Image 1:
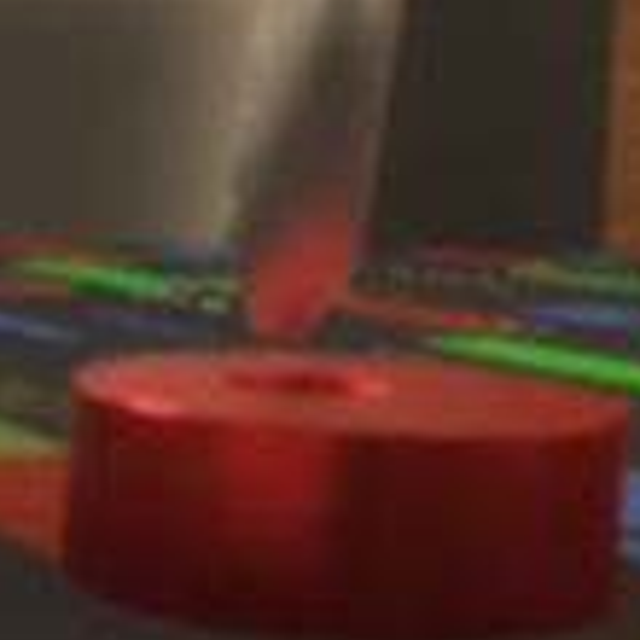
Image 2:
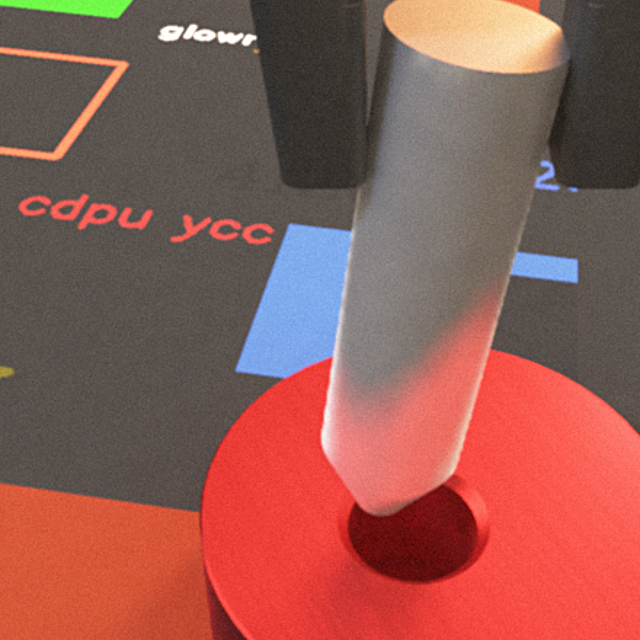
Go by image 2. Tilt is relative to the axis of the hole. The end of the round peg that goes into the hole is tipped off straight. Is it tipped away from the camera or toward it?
toward
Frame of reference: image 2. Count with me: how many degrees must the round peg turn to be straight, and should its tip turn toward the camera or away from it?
2.9 degrees, away from the camera.
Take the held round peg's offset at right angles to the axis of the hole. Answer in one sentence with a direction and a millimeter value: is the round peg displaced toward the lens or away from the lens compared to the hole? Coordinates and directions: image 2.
It is displaced 1.4 mm toward the lens.
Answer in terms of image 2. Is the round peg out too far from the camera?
No
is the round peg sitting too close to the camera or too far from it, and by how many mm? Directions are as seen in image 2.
too close to the camera, 1.4 mm
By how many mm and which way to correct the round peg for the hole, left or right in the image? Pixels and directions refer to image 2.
5.7 mm right
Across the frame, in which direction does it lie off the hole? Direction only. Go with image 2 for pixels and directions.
left
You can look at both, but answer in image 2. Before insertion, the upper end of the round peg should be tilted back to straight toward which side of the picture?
Left
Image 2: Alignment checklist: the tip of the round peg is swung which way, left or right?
left
